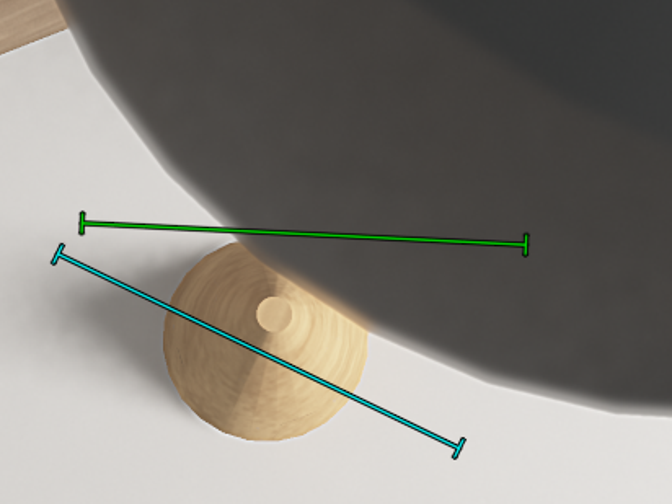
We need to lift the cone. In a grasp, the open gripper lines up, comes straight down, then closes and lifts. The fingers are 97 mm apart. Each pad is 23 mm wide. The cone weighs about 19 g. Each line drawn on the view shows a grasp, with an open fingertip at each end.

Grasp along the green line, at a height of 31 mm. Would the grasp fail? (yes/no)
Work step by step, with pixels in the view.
Open fingertips: [82, 223] and [525, 244]
Way in: clear.
The fingers overlap it by 4 mm from their tips.
They only catch its edge, so the first finger pushes it aside.
Answer: yes
